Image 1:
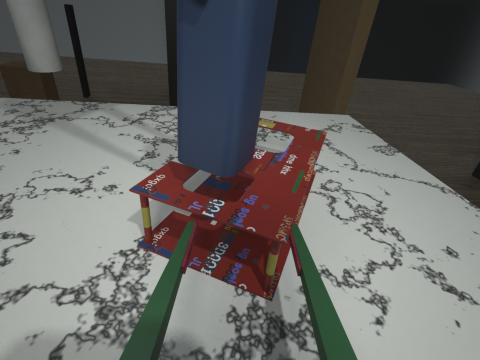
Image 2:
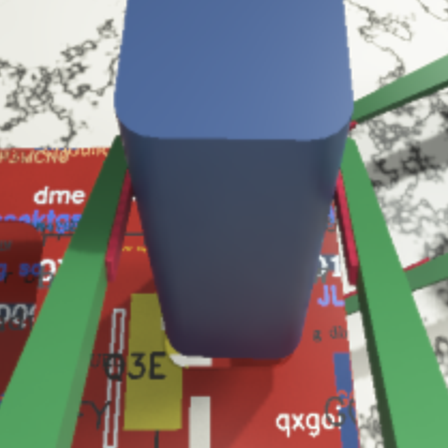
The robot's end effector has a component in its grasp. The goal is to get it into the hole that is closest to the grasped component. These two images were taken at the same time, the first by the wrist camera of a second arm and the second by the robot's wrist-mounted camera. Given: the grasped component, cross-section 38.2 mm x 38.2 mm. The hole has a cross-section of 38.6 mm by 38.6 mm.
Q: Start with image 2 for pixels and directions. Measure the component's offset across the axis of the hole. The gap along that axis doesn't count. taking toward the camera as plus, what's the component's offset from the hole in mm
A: +2 mm
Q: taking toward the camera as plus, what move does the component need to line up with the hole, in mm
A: -2 mm
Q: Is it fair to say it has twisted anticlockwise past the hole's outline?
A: No
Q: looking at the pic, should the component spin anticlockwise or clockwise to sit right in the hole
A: anticlockwise
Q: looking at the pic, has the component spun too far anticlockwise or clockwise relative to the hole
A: clockwise
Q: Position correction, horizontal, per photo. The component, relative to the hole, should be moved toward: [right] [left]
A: Left
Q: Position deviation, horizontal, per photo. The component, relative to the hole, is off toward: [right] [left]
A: Right
